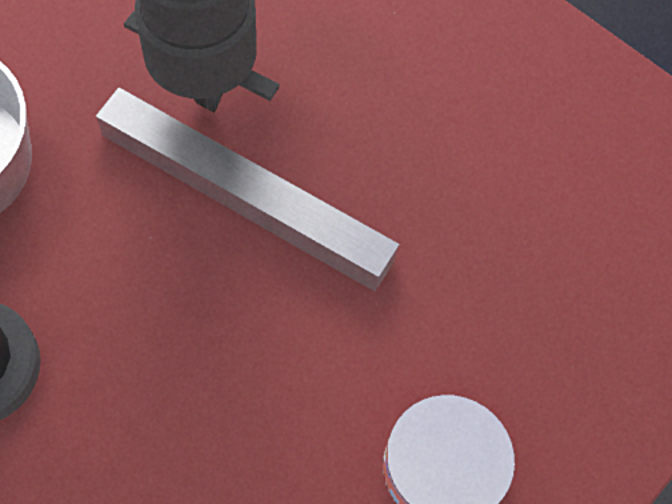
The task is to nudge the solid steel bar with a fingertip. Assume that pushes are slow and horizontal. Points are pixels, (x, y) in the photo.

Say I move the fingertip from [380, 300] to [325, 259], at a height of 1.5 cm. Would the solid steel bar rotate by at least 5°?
No.
